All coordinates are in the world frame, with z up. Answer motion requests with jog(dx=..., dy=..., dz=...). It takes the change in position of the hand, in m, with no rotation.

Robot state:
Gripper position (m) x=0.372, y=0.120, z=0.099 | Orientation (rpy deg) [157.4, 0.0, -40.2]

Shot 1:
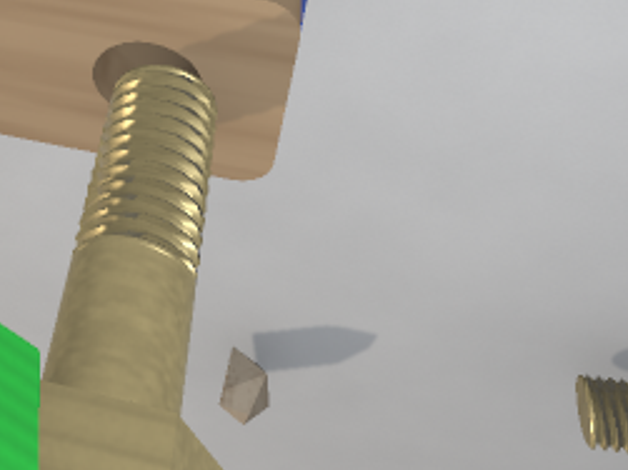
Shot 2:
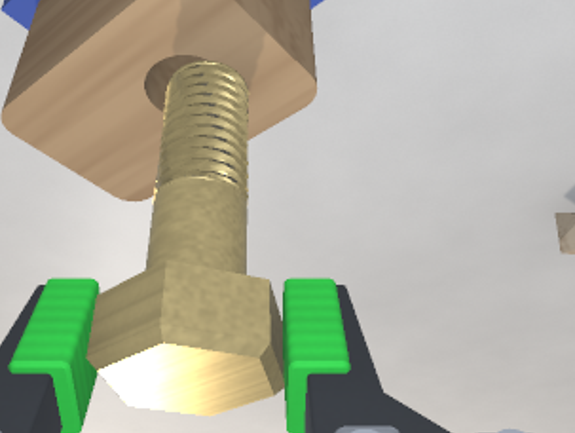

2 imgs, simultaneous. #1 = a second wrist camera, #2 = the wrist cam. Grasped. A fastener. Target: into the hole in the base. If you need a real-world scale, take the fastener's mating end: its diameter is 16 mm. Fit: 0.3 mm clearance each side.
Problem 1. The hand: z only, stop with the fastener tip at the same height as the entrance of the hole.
jog(dx=0.000, dy=0.000, dz=0.000)
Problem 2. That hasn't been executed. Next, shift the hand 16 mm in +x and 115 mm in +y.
jog(dx=0.016, dy=0.115, dz=0.000)
